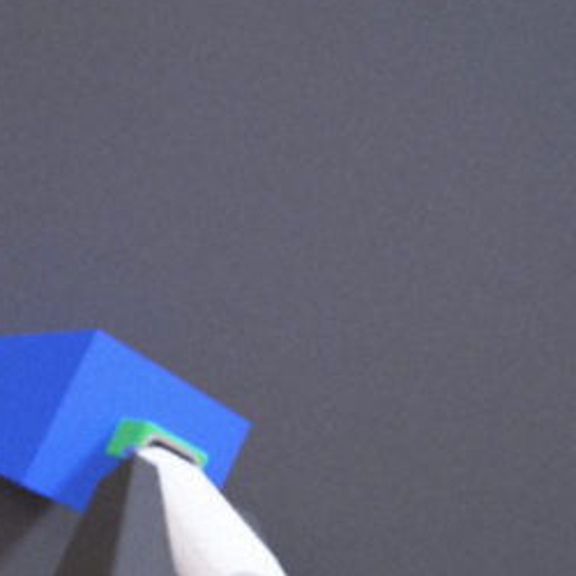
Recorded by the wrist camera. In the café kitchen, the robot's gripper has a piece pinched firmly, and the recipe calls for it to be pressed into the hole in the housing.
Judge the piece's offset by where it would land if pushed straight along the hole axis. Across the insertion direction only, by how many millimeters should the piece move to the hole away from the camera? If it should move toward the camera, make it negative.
+4.8 mm
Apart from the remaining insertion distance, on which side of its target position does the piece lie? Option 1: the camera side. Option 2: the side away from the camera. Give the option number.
1
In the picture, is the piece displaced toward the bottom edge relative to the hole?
Yes
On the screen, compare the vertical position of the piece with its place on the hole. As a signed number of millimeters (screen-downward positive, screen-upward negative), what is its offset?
+1.3 mm
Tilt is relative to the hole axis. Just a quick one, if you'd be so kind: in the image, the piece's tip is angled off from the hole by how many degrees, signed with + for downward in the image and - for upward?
-19°
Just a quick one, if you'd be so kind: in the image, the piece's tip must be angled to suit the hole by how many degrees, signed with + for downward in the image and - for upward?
+19°
